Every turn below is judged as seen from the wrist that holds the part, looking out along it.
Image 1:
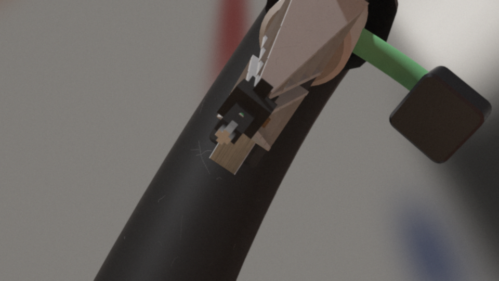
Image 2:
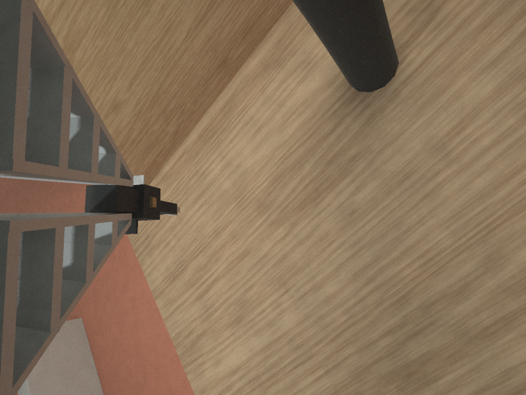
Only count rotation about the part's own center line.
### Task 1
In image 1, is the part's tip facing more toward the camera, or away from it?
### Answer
Toward
